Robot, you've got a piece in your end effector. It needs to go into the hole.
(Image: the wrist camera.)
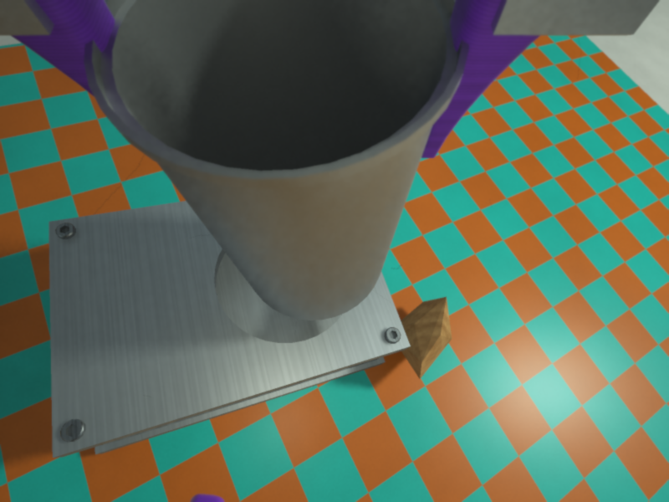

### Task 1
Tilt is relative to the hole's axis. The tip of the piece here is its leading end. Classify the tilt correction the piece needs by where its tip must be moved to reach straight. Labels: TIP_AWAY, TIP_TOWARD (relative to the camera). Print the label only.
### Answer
TIP_TOWARD

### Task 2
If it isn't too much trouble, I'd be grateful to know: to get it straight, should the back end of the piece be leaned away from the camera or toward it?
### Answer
Away

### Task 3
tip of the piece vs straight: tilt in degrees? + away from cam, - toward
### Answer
+5°

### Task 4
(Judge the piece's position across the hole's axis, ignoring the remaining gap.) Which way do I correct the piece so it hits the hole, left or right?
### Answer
left

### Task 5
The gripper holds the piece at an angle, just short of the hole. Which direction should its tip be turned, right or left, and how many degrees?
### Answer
Left, 10 degrees

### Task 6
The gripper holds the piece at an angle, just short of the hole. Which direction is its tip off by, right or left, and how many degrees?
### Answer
Right, 10 degrees
